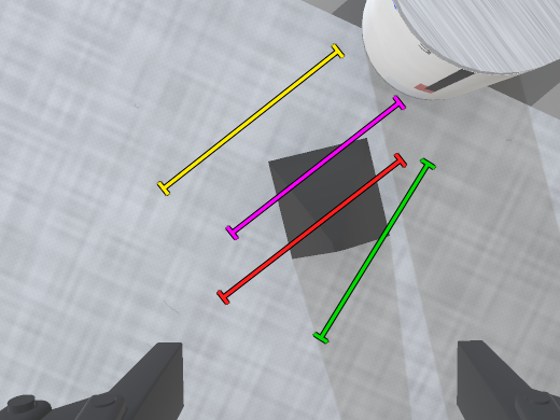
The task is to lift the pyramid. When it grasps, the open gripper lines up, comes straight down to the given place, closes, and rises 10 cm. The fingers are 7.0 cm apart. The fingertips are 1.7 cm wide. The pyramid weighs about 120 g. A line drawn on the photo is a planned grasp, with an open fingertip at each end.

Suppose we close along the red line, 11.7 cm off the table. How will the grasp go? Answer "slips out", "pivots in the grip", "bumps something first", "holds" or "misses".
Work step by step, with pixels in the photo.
Open fingertips: (223, 297) and (400, 160)
Way in: clear.
The fingers overlap it by 1.7 cm from their tips.
Width at the pads: 1.2 cm
Once gripped, the pads press on it about 15° from head-on.
Weight: about 120 g
Center of mass: (330, 206), 0.1 cm horizontally from the middle of where it's gripped
The pads can hold that.
Answer: holds
